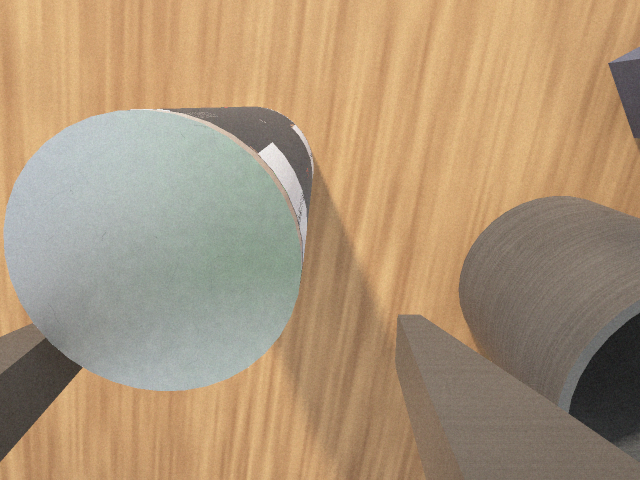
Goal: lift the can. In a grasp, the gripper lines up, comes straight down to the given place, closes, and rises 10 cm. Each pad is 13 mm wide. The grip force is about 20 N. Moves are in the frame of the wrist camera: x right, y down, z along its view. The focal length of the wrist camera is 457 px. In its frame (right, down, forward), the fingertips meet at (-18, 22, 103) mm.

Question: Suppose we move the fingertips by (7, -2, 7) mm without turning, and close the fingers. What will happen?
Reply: A finger hits the can on the way in.

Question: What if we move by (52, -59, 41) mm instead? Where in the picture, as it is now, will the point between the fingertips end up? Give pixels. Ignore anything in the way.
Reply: (427, 125)

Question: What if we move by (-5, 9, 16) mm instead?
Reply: (229, 362)

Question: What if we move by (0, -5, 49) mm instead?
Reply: (264, 292)
